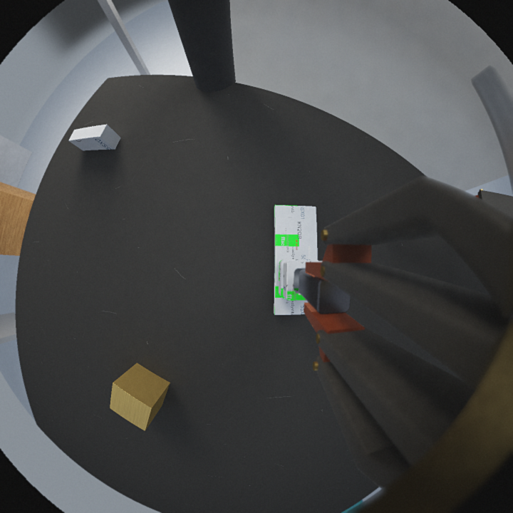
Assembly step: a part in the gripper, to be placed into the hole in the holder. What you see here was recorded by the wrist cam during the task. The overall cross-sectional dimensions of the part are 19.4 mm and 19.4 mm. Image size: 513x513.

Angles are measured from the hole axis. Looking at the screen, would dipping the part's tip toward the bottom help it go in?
Yes
